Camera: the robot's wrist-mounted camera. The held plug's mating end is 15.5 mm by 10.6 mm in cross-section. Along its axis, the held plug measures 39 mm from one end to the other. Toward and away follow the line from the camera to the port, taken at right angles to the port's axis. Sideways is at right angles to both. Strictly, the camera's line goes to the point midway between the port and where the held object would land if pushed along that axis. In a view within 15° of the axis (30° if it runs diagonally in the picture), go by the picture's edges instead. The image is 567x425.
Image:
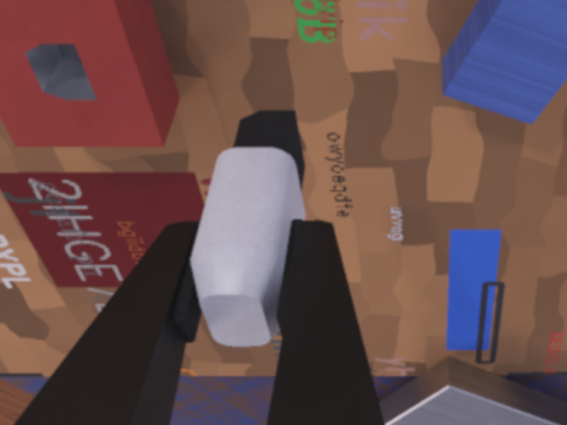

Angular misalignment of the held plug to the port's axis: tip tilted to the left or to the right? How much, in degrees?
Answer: 0.0°
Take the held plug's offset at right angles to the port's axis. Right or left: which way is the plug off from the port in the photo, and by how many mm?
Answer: Right, 42.6 mm
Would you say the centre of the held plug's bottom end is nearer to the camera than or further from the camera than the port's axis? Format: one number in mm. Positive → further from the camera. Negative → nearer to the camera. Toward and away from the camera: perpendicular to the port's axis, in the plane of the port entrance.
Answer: -22.6
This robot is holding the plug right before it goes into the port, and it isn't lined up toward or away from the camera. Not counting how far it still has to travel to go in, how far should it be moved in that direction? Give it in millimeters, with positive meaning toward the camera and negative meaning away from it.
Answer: -22.6 mm
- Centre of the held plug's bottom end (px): (272, 138)
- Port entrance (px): (60, 72)
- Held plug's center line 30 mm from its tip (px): (246, 270)
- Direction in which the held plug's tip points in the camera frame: [-0.01, -0.69, 0.72]
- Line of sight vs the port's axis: 47.1°
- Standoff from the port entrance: 20.6 mm
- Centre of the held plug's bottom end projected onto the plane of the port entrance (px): (286, 68)
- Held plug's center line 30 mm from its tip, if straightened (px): (246, 270)
